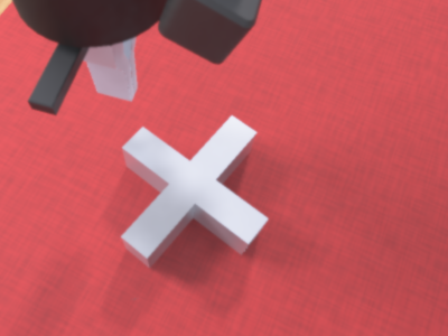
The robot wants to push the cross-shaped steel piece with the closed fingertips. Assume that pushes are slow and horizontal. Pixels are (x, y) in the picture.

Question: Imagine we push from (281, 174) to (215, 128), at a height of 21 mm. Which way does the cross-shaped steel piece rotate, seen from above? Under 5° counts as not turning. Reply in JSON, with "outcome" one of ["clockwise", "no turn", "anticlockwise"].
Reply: {"outcome": "anticlockwise"}
